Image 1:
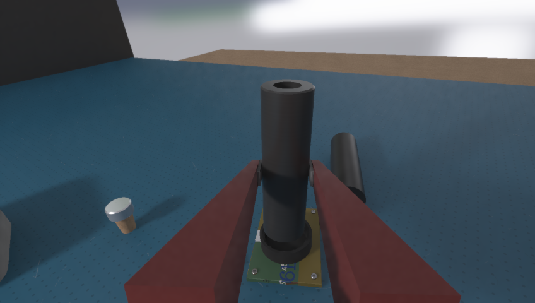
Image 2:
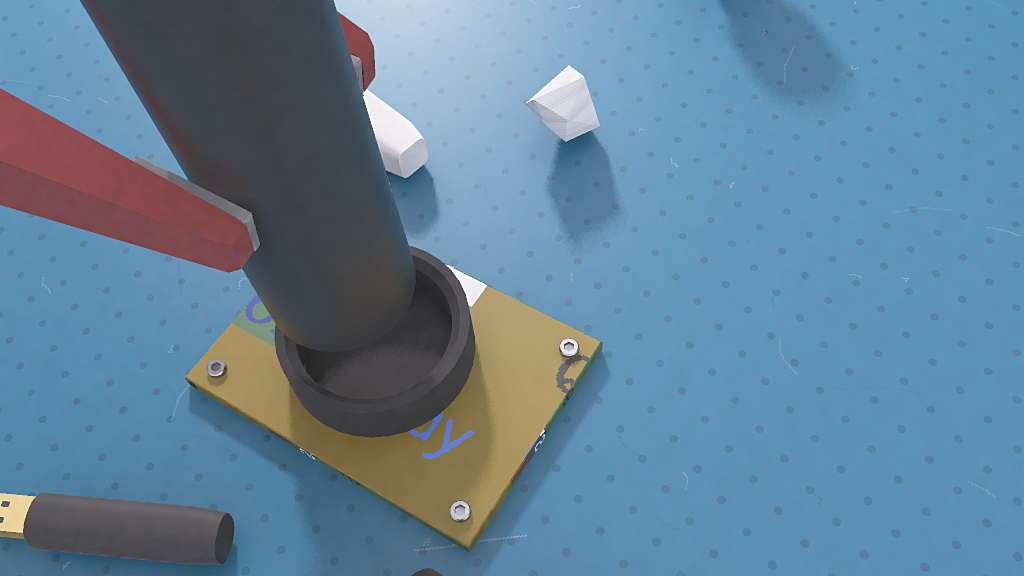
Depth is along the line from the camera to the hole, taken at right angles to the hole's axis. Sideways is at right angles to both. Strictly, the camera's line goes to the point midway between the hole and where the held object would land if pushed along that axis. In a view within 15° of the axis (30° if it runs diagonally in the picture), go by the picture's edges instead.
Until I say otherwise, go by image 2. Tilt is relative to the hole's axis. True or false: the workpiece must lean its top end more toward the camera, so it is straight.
False
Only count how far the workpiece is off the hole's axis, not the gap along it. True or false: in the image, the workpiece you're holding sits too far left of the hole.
True
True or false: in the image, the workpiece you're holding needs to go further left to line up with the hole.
False
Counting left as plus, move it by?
-3 mm
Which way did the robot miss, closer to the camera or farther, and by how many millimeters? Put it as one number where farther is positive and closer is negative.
+5 mm
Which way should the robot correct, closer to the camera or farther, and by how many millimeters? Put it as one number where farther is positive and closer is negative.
-5 mm
